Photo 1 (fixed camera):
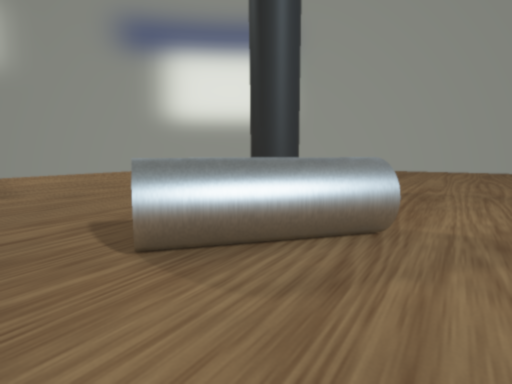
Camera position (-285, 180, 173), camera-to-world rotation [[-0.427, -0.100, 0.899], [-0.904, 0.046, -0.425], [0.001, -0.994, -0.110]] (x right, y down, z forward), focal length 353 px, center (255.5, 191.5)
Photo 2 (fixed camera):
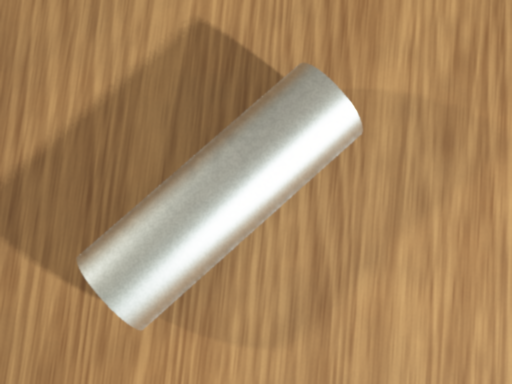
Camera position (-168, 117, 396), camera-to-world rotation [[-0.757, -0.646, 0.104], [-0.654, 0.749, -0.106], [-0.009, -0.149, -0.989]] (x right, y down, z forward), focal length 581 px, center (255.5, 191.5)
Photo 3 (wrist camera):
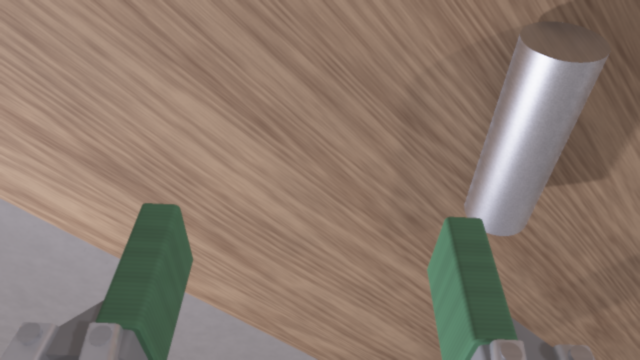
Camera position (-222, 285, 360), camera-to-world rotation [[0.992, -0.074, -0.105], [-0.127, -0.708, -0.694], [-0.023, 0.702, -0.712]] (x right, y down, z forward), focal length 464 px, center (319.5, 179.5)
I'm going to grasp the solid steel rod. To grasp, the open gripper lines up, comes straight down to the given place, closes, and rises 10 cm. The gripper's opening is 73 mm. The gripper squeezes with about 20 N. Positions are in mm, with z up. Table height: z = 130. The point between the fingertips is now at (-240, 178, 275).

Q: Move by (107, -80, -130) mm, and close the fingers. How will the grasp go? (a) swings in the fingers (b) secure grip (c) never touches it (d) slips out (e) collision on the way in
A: b

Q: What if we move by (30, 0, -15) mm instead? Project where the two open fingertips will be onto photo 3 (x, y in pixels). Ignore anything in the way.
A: (292, 190) and (526, 201)

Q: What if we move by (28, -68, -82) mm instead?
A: (318, 189) and (459, 195)

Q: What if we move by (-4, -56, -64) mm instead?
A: (248, 203) and (401, 210)

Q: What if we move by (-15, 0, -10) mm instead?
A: (147, 212) and (380, 223)

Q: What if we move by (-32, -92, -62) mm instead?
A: (212, 254) and (349, 260)

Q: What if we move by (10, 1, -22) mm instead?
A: (232, 176) and (455, 186)

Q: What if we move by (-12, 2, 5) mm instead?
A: (140, 246) and (394, 257)
